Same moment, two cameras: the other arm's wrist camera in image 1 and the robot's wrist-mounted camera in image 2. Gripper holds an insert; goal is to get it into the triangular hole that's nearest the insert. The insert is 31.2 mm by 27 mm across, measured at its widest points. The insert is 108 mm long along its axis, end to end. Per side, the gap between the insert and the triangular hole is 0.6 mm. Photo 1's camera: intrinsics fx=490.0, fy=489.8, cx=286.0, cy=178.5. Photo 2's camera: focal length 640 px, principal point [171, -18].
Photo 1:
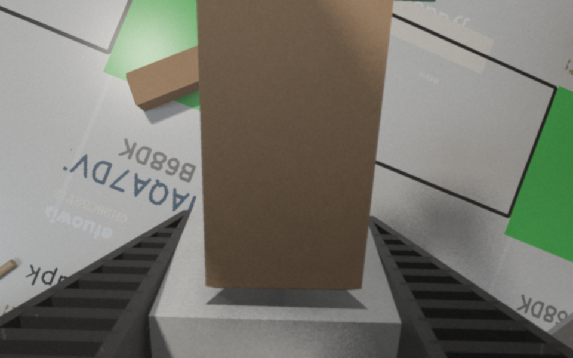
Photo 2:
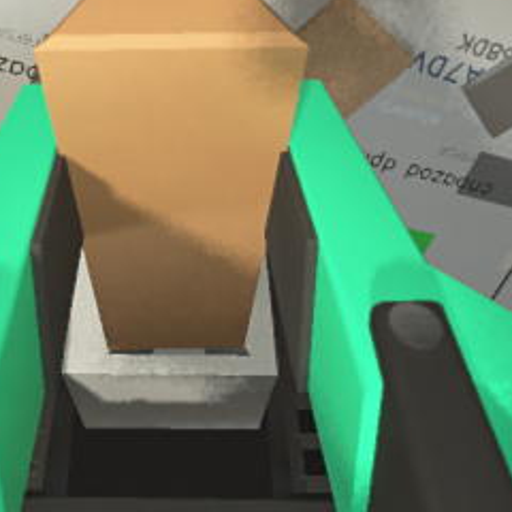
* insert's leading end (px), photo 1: [283, 268]
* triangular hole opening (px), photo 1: [286, 280]
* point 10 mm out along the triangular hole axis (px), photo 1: [288, 240]
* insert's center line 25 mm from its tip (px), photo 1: [287, 160]
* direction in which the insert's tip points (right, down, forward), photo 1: [-0.04, 0.92, 0.38]
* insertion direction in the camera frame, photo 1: [-0.04, 0.92, 0.38]
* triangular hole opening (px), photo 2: [178, 311]
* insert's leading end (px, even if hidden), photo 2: [175, 308]
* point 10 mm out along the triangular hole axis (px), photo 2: [178, 295]
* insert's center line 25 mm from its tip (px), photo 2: [174, 266]
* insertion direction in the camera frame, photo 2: [0.01, 0.72, 0.70]
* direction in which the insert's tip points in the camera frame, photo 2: [0.01, 0.72, 0.70]
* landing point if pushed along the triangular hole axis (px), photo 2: [175, 313]
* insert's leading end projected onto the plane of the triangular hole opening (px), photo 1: [282, 281]
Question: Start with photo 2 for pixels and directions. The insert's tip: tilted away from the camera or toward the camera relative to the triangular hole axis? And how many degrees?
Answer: 0.0 degrees
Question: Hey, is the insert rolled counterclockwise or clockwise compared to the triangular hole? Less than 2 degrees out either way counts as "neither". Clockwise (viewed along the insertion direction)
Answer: neither
